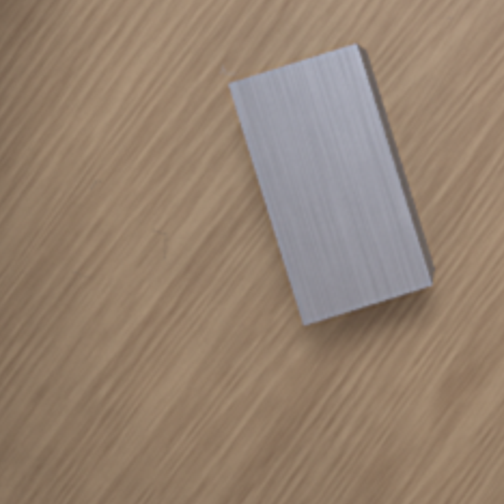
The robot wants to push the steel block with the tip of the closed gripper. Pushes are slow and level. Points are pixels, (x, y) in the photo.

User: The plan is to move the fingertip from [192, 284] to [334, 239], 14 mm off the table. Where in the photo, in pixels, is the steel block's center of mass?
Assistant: [336, 180]

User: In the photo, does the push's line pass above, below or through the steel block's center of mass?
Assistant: Below it

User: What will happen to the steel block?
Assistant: It slides, and turns counterclockwise by about 25° (seen from above).
